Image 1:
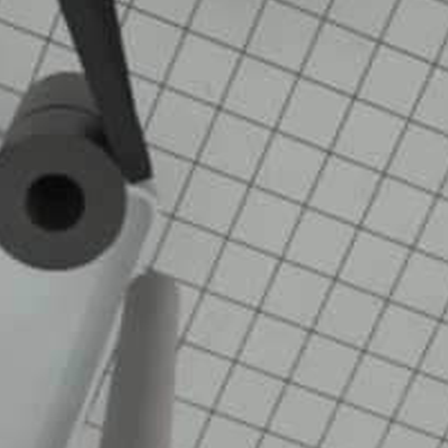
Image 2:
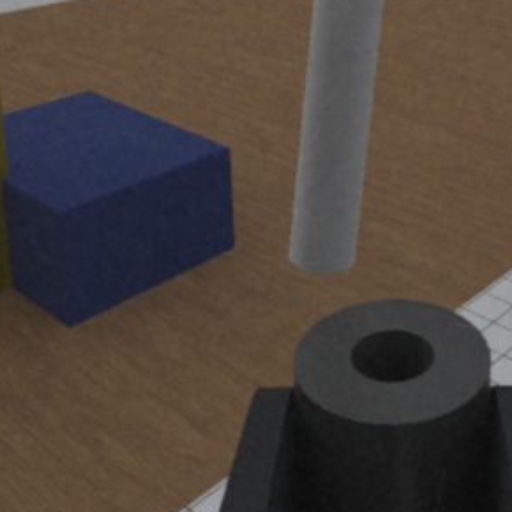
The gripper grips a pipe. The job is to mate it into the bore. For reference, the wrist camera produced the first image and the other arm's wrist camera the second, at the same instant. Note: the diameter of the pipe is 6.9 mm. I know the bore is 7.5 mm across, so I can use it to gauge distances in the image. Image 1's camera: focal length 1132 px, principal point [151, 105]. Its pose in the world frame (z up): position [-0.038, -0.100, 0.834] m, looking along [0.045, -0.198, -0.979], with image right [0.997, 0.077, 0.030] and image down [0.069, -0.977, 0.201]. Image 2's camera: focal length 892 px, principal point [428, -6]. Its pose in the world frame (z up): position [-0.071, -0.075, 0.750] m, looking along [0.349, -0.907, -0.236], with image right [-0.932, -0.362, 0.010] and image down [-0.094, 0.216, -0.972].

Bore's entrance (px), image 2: [392, 355]
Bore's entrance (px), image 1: [54, 202]
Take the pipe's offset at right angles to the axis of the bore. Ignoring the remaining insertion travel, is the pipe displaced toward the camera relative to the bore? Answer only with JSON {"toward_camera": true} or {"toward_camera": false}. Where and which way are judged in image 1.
{"toward_camera": false}
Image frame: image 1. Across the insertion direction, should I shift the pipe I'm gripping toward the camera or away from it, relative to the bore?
I should shift it toward the camera.
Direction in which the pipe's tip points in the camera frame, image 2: [-0.12, 0.98, 0.17]
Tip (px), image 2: [321, 257]
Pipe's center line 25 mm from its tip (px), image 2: [345, 29]
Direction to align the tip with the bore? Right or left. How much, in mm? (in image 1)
Left, 13 mm
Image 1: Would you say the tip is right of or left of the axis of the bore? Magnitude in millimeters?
Right, 13 mm
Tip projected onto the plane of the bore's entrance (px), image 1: [152, 293]
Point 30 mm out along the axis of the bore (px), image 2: [392, 36]
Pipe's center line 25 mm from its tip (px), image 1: [140, 406]
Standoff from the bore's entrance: 1 mm
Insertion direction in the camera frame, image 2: [-0.01, 0.97, 0.24]
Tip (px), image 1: [153, 296]
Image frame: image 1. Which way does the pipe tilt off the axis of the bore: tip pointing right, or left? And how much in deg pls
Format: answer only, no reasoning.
Right, 5 deg
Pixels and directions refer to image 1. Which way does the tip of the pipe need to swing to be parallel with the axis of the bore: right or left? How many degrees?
Left, 5 deg
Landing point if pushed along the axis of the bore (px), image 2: [322, 266]
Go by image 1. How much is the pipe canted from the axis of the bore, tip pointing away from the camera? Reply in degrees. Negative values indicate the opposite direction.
-6
